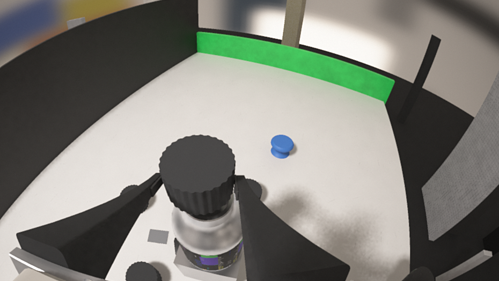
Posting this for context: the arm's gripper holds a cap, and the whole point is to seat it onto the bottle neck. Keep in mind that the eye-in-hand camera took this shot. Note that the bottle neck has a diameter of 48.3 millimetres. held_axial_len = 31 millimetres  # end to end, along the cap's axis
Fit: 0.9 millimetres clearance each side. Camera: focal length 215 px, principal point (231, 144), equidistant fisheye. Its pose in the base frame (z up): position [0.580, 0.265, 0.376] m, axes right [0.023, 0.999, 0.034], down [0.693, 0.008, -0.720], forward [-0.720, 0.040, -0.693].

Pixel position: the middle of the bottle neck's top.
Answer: (206, 196)

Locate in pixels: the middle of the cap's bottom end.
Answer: (199, 185)

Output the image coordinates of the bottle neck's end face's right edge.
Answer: (232, 193)

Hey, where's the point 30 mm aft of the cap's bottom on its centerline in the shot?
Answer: (196, 161)

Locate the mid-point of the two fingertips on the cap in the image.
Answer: (199, 177)

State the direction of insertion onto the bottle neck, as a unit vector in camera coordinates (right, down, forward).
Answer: [-0.03, 0.72, 0.69]

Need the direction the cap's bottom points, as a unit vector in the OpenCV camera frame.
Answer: [-0.03, 0.72, 0.69]

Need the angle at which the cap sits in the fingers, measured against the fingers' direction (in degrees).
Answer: 56 deg

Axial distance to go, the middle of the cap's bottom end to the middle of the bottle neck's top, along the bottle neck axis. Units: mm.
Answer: 18.0 mm

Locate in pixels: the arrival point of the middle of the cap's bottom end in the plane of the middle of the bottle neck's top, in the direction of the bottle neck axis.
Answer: (201, 196)

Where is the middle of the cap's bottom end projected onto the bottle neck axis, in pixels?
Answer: (205, 185)

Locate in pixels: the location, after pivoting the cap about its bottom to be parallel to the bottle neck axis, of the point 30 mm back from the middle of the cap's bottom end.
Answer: (196, 161)

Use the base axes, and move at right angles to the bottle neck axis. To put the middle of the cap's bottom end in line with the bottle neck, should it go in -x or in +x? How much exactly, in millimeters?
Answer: +x, 0.1 mm

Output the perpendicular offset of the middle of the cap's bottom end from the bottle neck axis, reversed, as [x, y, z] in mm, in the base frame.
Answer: [0.1, 4.8, 0.0]

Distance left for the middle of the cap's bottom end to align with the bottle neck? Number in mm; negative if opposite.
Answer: -4.7

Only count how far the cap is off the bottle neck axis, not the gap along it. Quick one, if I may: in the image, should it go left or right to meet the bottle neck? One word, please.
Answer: right

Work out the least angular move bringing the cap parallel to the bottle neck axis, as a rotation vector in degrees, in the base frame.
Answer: [0, 0, 0]
